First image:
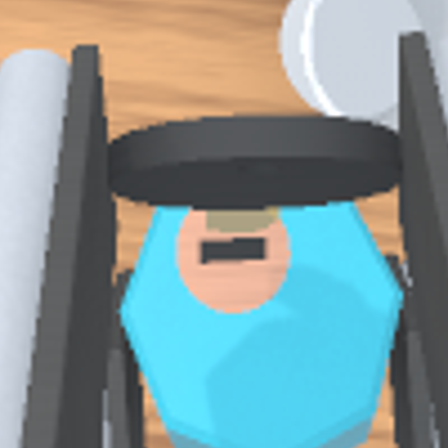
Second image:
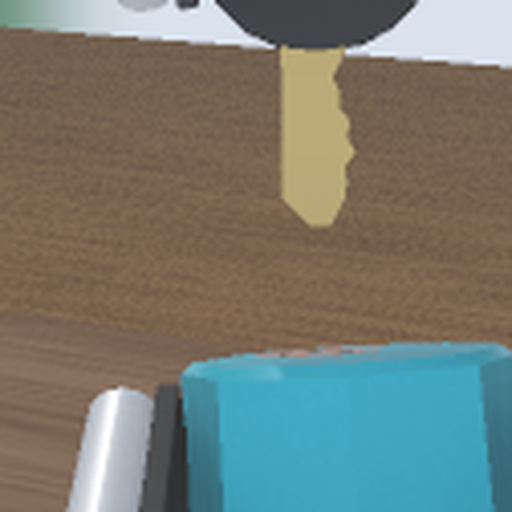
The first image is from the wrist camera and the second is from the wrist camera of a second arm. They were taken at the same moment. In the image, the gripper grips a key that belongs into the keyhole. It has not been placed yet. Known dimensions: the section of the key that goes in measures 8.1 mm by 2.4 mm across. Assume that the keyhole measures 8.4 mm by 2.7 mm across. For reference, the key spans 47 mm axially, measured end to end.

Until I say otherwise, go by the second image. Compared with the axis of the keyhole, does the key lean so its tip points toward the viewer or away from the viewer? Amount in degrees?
7° away
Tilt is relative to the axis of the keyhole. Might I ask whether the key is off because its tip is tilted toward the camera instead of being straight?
No
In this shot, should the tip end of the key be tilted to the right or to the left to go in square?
It should be tilted to the right.
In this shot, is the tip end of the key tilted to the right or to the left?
It's tilted to the left.
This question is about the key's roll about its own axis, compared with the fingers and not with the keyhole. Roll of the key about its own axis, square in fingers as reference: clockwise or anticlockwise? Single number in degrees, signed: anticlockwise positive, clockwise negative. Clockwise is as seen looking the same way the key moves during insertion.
0
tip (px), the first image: x=240, y=221
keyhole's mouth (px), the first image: x=232, y=250
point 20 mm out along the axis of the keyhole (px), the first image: x=227, y=203
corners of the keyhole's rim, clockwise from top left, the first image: x=198, y=240, x=265, y=236, x=267, y=259, x=199, y=263
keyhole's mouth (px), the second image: x=318, y=352
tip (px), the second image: x=320, y=224
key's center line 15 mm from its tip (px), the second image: x=318, y=89
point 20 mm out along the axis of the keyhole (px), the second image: x=305, y=168
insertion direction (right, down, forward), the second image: [0.06, 0.97, -0.22]
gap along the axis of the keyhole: 13.6 mm
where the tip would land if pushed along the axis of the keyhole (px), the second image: x=330, y=351
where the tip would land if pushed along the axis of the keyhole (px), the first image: x=243, y=252
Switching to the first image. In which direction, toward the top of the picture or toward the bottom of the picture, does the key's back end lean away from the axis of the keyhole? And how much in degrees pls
6° down
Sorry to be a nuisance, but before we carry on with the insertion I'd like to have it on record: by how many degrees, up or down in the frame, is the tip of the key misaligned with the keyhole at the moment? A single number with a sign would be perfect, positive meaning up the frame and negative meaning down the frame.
+6°
